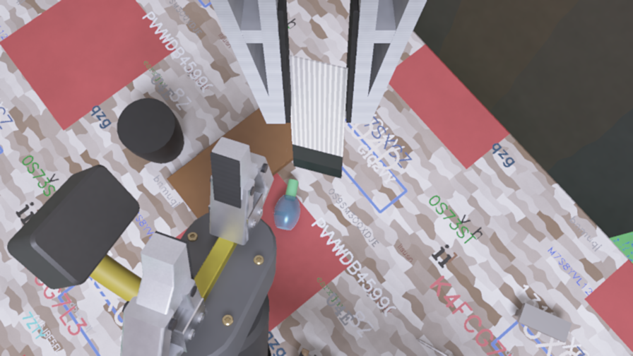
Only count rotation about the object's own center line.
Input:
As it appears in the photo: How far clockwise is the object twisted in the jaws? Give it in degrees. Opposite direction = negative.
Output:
18
